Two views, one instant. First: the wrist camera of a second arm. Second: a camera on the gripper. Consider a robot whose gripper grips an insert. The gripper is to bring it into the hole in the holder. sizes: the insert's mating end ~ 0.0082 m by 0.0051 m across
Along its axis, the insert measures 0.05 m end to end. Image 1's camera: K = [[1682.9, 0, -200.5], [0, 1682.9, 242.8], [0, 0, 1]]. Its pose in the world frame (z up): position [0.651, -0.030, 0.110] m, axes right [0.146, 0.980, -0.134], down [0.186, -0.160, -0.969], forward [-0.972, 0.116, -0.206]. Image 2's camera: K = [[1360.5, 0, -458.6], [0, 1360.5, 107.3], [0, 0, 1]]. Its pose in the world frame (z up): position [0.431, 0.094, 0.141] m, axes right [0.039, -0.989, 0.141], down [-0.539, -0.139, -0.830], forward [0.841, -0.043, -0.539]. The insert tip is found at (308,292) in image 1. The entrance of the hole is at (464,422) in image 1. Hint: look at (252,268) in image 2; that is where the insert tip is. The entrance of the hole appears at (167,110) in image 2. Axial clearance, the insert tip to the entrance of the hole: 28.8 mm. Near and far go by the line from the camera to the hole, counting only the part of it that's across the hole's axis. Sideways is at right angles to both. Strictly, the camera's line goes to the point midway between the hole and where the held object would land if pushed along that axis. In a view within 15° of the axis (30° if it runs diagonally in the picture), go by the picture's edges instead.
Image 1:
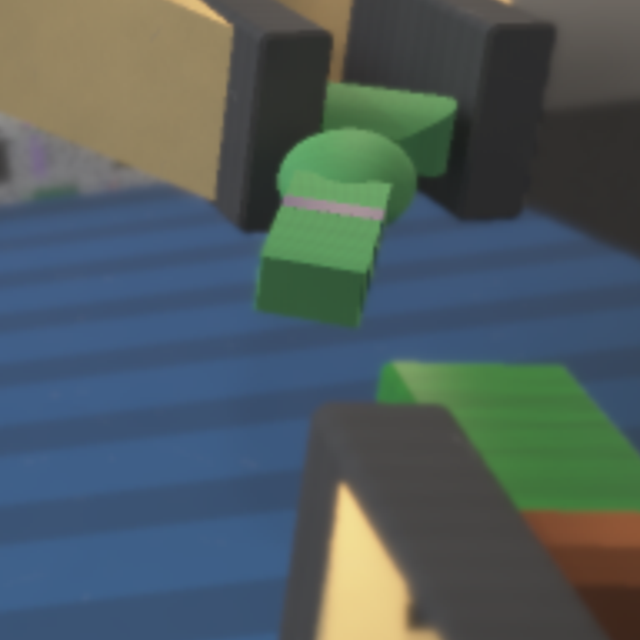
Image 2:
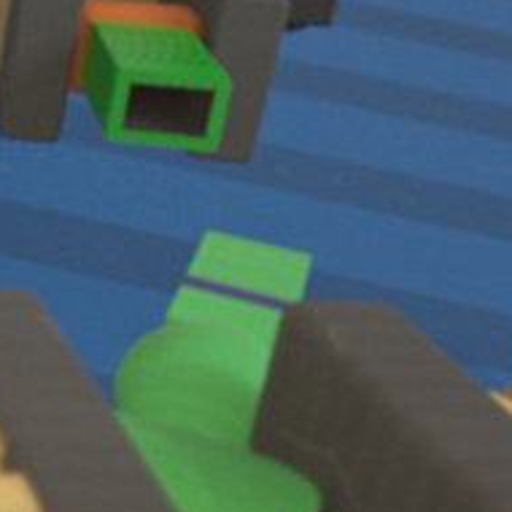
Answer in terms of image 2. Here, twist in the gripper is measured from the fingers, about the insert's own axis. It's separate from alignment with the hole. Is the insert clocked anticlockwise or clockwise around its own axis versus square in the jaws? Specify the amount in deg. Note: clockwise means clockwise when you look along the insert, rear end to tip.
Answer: Clockwise, 0.5°
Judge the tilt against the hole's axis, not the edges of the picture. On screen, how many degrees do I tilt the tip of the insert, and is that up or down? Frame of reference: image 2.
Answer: 1.6°, up
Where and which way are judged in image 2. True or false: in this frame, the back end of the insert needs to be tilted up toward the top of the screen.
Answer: False
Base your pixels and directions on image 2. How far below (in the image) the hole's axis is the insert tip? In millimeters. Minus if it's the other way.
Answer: 4
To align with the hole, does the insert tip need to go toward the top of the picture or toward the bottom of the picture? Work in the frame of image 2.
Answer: Up
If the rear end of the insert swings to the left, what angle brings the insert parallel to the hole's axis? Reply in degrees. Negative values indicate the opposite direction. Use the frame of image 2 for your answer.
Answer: -21.6
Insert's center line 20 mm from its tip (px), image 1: (339,204)
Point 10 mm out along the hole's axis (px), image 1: (414,351)
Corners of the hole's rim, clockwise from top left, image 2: (130,81), (216,89), (205,138), (120,130)
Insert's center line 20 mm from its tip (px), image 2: (218,361)
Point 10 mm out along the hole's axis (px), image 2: (190,144)
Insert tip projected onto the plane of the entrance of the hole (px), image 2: (178,148)
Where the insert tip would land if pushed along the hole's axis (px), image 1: (424,480)
